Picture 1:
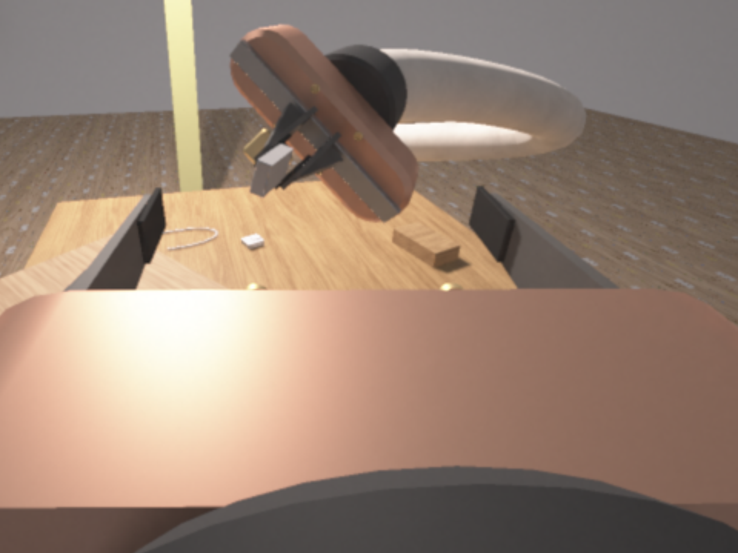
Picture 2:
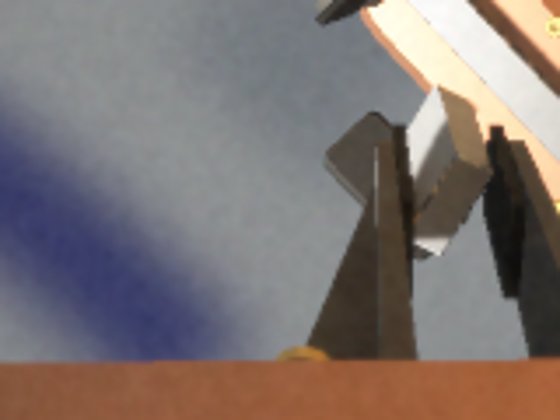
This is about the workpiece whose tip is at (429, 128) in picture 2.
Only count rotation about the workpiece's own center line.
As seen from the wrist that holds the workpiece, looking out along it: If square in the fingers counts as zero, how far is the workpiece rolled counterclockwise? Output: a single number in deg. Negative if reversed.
-28
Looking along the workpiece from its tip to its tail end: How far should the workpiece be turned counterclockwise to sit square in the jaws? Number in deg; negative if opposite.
-28
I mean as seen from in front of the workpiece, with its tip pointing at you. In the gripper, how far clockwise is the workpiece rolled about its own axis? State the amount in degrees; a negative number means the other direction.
-28
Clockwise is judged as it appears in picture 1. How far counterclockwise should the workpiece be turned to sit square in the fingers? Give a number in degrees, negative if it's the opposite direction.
-28
